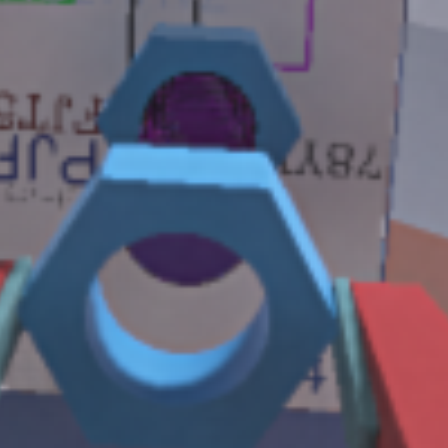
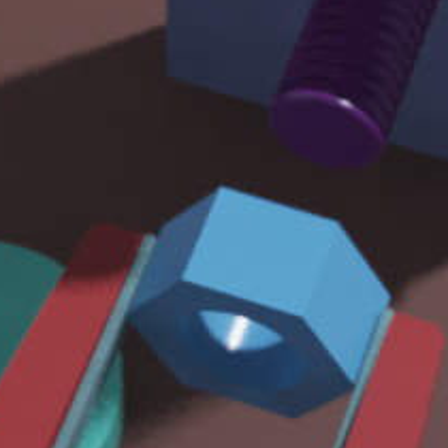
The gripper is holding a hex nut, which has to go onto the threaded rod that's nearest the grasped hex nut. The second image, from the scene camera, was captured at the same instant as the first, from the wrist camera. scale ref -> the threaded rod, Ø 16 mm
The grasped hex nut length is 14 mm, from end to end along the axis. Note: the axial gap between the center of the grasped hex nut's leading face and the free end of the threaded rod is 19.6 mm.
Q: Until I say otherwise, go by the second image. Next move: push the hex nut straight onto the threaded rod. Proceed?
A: Yes. It's lined up and straight, so guide it straight on.

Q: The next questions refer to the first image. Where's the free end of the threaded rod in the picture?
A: [187, 222]

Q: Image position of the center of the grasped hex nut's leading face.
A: [182, 275]

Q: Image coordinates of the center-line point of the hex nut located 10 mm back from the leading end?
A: [178, 307]

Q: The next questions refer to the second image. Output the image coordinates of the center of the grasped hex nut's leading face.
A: [276, 259]

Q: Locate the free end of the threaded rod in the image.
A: [324, 134]

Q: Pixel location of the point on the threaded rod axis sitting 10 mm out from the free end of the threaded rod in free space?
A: [299, 196]

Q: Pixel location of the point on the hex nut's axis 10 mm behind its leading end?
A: [249, 326]

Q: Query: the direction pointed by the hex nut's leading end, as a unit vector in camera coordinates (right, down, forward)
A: [0.32, -0.74, 0.60]

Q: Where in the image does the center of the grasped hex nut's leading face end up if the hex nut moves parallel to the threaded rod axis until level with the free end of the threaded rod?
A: [324, 134]

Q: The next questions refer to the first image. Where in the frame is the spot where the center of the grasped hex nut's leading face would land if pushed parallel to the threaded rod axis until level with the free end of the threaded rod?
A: [188, 222]
